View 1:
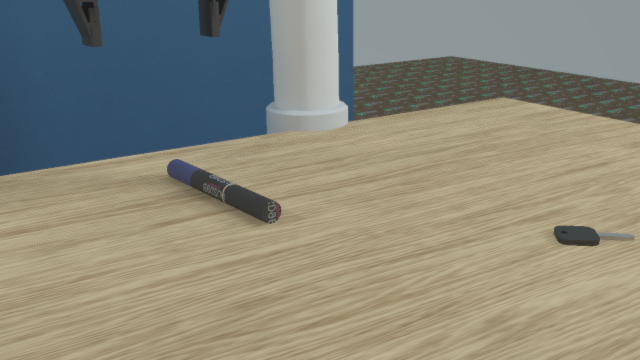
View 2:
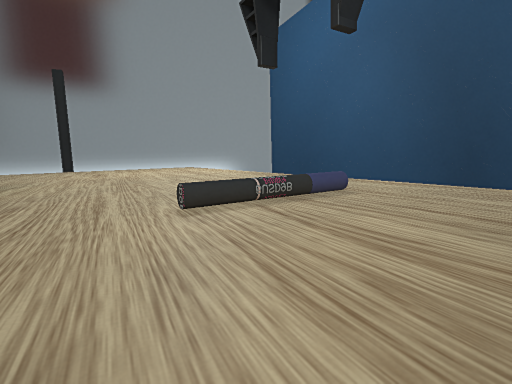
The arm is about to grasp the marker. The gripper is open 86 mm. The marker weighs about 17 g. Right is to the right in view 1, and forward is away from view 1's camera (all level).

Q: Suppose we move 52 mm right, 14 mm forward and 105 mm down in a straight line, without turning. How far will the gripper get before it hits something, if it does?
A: All the way
